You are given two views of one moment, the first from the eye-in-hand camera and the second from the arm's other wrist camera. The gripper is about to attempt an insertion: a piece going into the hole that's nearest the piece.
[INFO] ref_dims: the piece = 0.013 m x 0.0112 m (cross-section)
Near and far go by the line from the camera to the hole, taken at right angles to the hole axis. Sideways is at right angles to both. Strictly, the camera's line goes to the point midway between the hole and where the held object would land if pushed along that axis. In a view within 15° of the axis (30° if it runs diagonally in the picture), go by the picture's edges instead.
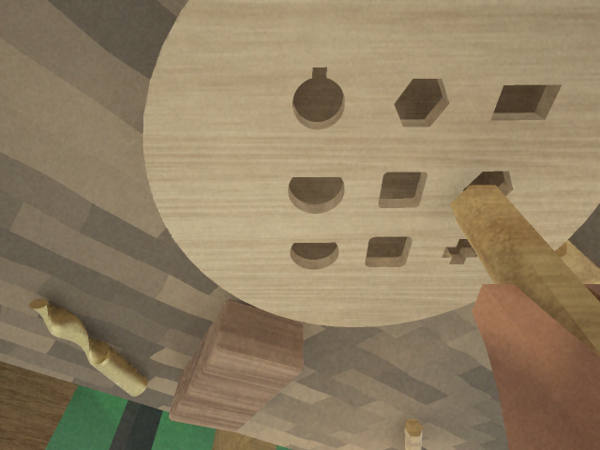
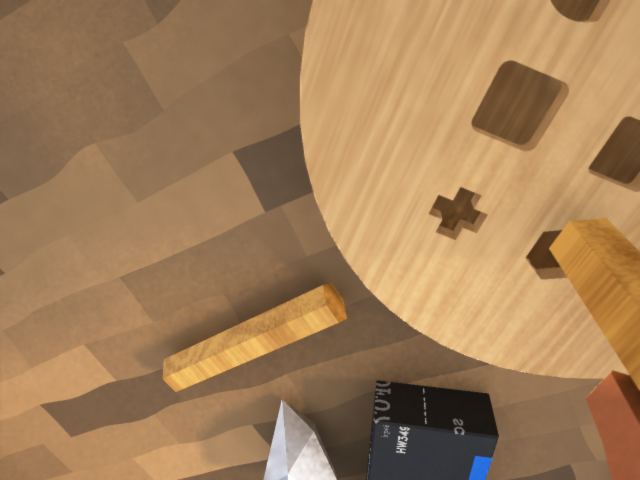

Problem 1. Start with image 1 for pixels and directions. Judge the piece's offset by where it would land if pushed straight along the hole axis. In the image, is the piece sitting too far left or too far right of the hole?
Left
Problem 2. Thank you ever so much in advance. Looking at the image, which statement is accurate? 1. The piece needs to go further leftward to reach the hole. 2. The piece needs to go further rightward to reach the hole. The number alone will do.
2
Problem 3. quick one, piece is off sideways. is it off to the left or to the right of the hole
to the left
